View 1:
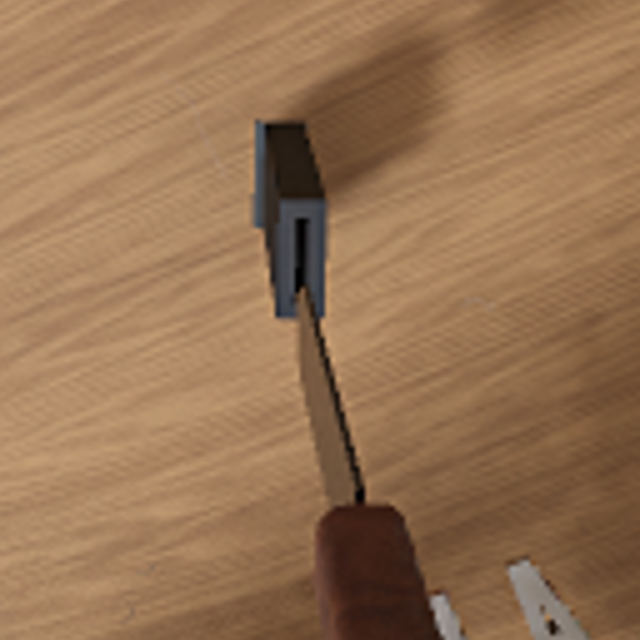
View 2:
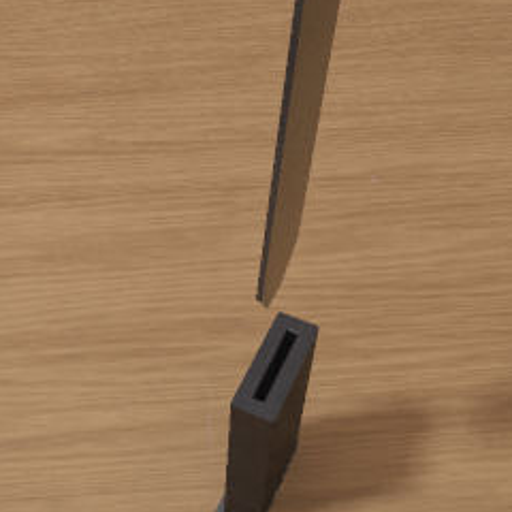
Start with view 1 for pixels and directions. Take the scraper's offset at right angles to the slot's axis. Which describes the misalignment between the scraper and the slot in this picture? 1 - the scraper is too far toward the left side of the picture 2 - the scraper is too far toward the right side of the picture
1
